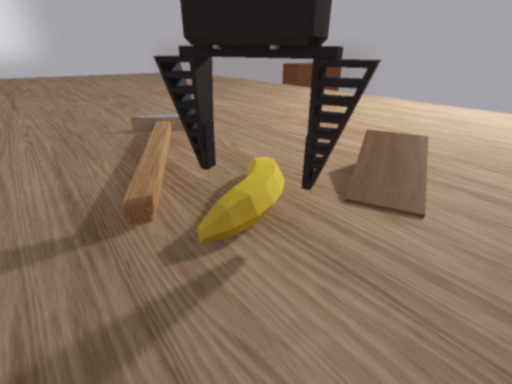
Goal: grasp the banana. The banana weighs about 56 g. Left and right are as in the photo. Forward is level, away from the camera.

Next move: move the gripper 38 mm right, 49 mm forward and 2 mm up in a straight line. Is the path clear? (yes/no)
yes
